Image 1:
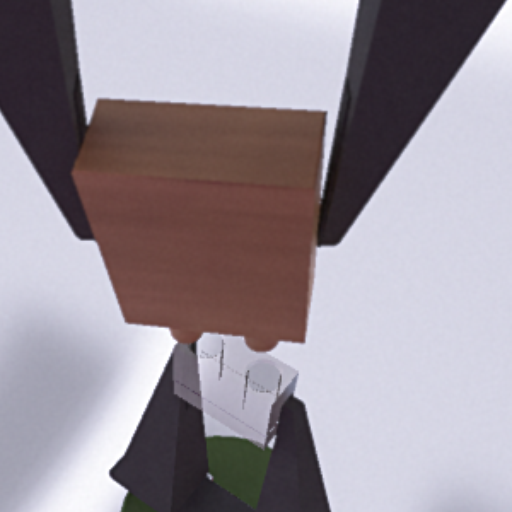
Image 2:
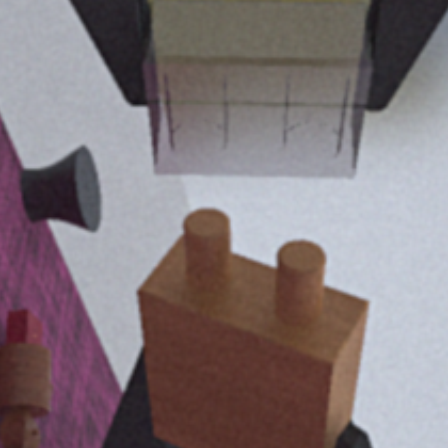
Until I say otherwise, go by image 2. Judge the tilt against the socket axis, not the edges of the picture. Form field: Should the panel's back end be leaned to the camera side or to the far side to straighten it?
The back end should be leaned 10° to the far side.

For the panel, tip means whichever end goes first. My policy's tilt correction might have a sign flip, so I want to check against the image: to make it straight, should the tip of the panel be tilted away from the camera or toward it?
The tip should be tilted toward the camera.

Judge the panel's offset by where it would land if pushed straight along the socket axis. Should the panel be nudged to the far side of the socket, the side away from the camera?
Yes

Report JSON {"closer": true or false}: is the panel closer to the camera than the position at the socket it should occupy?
{"closer": true}

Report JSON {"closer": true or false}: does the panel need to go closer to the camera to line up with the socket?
{"closer": false}
